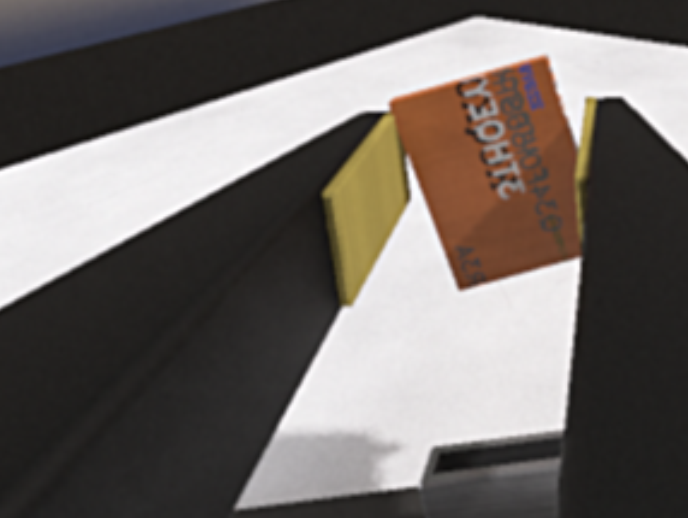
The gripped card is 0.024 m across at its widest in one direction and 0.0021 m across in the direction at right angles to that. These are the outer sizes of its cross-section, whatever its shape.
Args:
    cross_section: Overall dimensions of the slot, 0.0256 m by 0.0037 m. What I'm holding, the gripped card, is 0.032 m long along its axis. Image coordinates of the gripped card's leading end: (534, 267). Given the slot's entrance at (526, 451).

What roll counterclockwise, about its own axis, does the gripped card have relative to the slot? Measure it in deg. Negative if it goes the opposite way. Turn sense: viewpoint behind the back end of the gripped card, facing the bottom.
+1
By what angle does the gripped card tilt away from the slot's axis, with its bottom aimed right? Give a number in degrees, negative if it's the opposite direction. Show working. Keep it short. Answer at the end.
Bottom at (534, 267)
30 mm back along its center line: (472, 90)
If it were straight, that would be at (502, 84)
The difference has a component of 30.3 px left
At about 7.05 px/mm, that's 30.3 / 7.05 = 4.3 mm
Its back end leans asin(4.3 / 30) = 8° that way, so its bottom points right
So: +8
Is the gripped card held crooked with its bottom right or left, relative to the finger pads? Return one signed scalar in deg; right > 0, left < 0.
+13
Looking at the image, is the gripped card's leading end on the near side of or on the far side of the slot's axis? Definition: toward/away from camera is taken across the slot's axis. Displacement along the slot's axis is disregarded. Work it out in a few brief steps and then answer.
Bottom at (534, 267), slot at (526, 451)
Gap along the axis ≈ 18.7 mm
Pushed straight in, it lands at (553, 372)
Its miss has a component of 68.0 px to the far side
Scale that way ≈ 4.76 px/mm
Offset = 68.0 / 4.76 = 14.3 mm
So: far side
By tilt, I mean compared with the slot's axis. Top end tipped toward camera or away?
away
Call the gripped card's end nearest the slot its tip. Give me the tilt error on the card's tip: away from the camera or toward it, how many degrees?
Toward the camera, 3°
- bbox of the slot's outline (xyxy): [432, 429, 617, 474]
